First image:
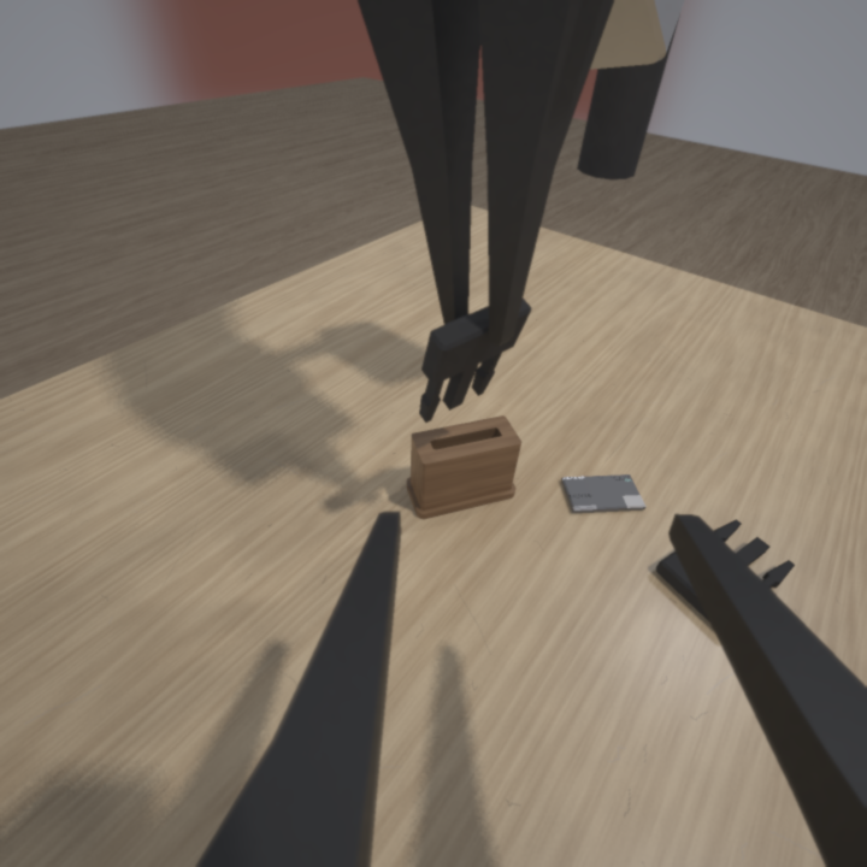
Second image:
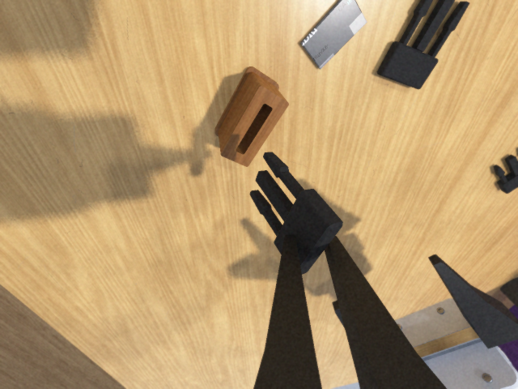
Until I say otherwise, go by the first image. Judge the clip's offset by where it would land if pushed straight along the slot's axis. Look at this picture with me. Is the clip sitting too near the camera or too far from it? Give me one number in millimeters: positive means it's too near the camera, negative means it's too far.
+9 mm
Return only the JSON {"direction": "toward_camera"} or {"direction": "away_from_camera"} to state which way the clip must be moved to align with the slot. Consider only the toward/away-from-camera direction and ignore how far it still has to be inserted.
{"direction": "away_from_camera"}
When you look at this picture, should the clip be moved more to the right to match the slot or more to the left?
right
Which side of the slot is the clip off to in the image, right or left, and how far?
Left, 7 mm
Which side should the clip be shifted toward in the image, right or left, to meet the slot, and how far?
Right, 7 mm
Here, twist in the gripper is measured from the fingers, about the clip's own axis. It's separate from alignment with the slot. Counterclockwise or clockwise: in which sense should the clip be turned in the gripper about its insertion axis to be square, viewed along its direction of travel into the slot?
Counterclockwise
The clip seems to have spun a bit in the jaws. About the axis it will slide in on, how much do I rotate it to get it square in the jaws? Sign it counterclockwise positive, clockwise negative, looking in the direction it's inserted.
18.8°
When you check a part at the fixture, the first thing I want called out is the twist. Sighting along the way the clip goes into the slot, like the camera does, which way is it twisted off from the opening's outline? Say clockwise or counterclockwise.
counterclockwise
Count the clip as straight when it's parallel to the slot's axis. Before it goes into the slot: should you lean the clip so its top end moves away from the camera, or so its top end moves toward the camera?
away
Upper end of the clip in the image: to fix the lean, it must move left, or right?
left
